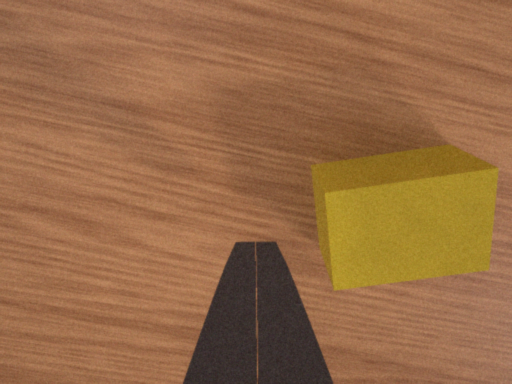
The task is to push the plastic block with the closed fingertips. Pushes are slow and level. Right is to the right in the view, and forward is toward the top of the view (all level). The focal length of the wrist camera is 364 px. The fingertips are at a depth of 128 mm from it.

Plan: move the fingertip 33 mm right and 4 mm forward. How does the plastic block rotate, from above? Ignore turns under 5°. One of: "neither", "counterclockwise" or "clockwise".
neither
